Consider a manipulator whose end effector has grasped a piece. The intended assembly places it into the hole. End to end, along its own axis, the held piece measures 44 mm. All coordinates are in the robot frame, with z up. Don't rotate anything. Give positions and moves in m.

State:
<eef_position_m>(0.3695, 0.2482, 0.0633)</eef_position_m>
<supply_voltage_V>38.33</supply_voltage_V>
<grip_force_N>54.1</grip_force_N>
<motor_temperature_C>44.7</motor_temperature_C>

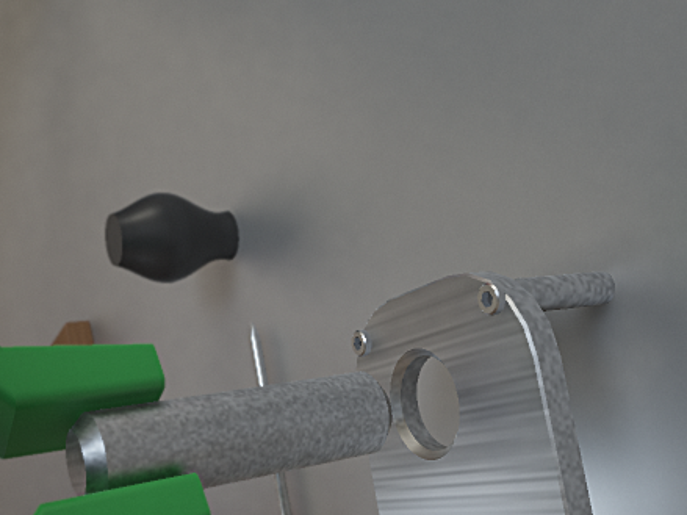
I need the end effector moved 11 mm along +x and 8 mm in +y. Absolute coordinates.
(0.3805, 0.2562, 0.0633)

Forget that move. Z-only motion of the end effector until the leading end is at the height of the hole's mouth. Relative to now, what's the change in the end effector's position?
(0.0000, 0.0000, -0.0092)
